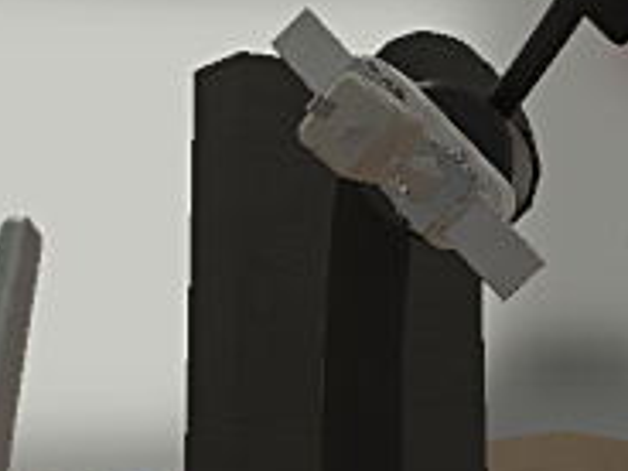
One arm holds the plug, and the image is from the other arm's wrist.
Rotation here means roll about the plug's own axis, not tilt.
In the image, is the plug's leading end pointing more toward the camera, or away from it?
Toward
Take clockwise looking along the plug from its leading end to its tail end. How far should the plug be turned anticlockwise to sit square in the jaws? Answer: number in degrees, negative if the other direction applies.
-7.0
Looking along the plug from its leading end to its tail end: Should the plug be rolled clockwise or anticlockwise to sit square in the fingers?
Clockwise
